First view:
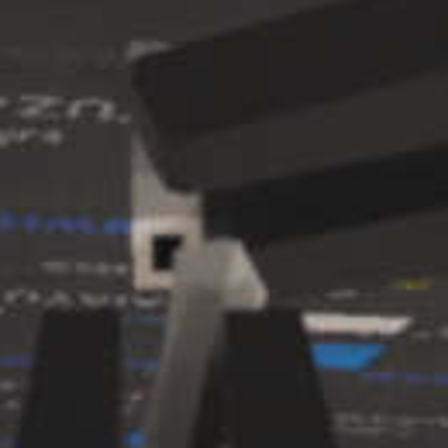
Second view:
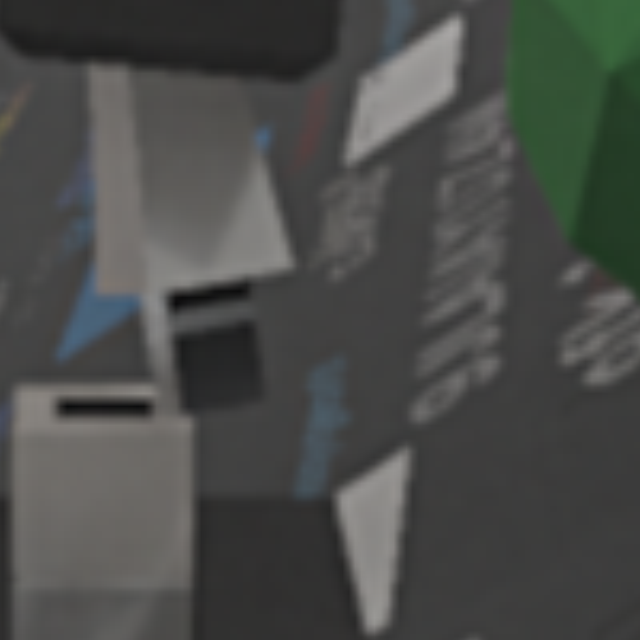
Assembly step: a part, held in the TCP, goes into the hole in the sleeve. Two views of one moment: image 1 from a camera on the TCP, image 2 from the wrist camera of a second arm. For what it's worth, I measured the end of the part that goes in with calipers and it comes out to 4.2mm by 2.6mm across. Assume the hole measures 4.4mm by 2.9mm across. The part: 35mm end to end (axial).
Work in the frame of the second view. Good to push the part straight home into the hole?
No. Swing the part's rear end 9° right and 13° to the near side, pivoting on its tip. Turn it 22° clockwise, as seen from its rear end. Shift the part 5.0 mm left and 6.0 mm to the far side. Then guide it straight in.
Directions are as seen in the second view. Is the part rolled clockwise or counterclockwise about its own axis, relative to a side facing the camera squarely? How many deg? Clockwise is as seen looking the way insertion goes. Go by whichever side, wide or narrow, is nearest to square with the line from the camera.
Hard to tell from this view: probably between 9° counterclockwise and 41° counterclockwise. A closer look or another angle would help.
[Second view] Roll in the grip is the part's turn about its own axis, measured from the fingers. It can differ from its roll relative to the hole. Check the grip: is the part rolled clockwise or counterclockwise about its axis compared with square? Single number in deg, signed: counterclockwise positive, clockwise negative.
23
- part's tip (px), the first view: (232, 225)
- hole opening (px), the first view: (167, 253)
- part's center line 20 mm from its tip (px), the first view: (190, 403)
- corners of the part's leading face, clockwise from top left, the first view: (210, 211), (236, 207), (253, 238), (227, 242)
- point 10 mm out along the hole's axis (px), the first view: (169, 327)
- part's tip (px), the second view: (213, 410)
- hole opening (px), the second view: (103, 409)
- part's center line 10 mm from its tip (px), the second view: (179, 180)
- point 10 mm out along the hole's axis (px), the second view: (103, 192)
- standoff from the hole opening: 1.9 mm
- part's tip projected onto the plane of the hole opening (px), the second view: (213, 454)
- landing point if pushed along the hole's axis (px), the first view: (231, 211)
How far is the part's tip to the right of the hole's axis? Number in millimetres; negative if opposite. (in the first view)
6.2
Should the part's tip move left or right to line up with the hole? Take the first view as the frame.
left
